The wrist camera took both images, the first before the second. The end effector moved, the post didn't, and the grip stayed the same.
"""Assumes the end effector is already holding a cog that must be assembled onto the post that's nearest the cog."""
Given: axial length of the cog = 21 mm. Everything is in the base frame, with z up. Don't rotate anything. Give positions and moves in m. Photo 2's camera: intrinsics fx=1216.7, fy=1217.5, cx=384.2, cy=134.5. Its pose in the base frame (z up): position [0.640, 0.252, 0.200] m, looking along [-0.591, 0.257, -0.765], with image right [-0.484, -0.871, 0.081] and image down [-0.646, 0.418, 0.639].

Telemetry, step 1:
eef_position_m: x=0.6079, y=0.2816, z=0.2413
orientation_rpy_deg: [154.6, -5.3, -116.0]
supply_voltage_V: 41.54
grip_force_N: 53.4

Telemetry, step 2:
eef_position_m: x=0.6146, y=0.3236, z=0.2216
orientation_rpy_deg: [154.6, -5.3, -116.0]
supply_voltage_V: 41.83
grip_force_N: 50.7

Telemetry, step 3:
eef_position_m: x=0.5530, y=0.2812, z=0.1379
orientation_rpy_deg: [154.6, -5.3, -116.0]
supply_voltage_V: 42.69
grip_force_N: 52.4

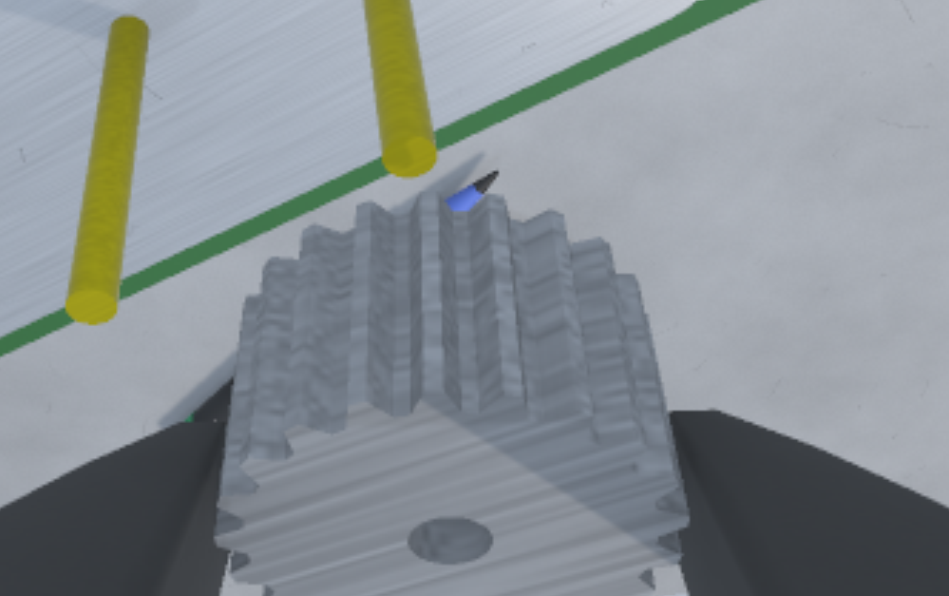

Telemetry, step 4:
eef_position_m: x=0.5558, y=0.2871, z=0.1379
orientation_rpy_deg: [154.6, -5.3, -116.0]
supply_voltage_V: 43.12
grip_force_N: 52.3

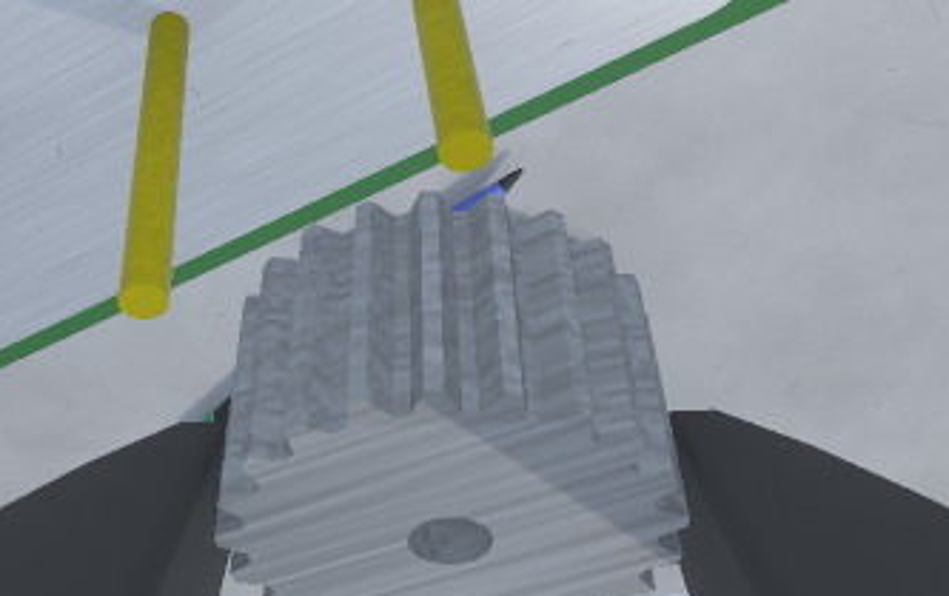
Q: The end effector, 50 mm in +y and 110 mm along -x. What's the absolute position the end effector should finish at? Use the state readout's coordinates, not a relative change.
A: x=0.4458, y=0.3371, z=0.1379
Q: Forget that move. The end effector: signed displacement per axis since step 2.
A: x=-0.0588, y=-0.0365, z=-0.0837
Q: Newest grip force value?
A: 52.3 N
